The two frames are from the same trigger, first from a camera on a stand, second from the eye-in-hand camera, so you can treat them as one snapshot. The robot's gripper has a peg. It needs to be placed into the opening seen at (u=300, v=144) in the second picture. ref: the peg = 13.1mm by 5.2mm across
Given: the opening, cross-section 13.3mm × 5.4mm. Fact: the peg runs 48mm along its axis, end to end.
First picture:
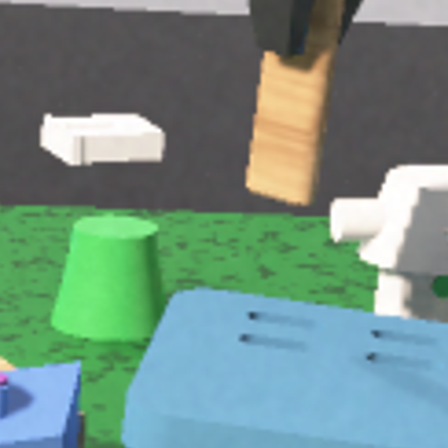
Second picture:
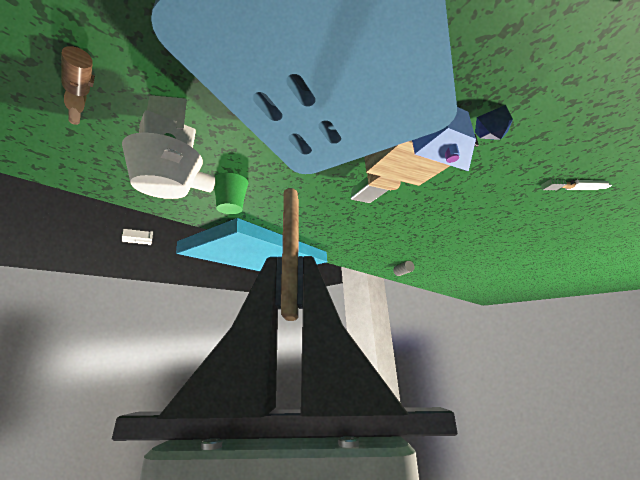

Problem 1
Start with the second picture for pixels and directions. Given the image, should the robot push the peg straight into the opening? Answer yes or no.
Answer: No. Turn the peg 27.3 degrees anticlockwise, as seen from its tail end. Move the peg 3.4 mm to the right and 7.1 mm toward the viewer. Then guide it straight in.
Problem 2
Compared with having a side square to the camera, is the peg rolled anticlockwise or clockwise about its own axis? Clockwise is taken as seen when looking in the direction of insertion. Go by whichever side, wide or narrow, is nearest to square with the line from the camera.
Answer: Anticlockwise
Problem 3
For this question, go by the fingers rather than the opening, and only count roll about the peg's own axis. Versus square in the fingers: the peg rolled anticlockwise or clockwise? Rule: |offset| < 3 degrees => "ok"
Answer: ok
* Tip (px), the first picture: (280, 197)
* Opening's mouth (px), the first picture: (285, 320)
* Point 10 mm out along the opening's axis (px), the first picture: (293, 264)
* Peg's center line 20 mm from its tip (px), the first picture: (296, 85)
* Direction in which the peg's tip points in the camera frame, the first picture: [-0.18, 0.95, 0.24]
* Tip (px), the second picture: (291, 195)
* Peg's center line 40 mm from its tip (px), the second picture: (290, 295)
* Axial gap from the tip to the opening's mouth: 19.6 mm
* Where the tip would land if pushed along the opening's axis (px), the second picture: (291, 155)
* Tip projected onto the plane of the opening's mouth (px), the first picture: (265, 305)
